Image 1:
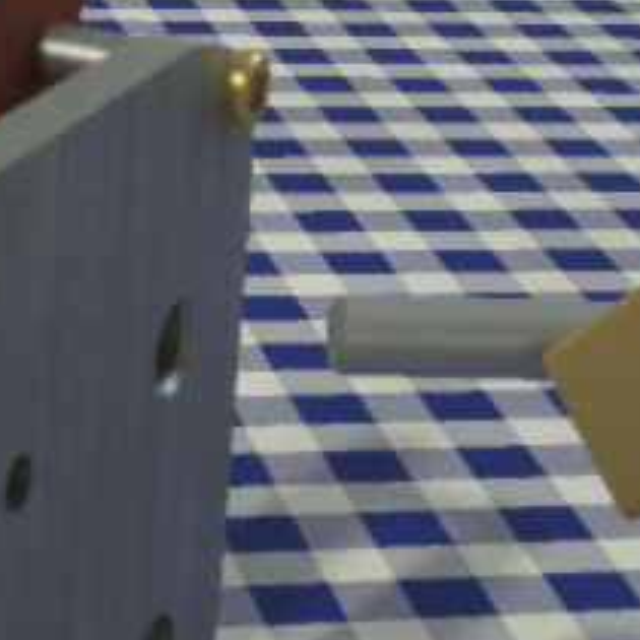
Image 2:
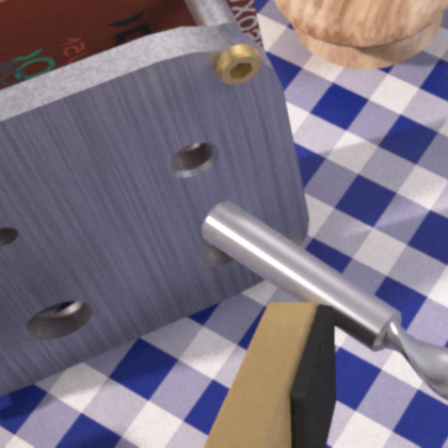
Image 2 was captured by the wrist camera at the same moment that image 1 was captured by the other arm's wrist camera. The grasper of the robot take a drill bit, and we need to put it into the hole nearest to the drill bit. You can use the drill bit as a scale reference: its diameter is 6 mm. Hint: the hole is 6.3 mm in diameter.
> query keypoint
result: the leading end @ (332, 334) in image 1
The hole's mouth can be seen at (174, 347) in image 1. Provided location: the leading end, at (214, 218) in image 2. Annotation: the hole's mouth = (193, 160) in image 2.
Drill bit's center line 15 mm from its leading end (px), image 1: (529, 339)
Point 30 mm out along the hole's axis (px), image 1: (554, 429)
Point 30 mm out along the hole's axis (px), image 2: (273, 333)
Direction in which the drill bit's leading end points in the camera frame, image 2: [-0.82, -0.49, 0.29]
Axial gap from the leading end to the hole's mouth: 12.7 mm
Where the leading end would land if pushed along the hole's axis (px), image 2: (182, 147)
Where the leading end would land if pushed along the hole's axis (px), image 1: (173, 301)
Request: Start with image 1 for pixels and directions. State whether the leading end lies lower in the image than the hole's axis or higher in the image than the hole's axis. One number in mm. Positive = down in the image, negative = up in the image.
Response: -3.4
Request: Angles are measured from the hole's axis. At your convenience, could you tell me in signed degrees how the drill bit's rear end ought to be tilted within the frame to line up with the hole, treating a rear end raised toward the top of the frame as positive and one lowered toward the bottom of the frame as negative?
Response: -10.3°
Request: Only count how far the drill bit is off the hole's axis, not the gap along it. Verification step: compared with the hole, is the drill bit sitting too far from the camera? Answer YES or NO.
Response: NO
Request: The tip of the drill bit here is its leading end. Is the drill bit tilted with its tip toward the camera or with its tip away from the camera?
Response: It's tilted 26.7° with its tip toward the camera.
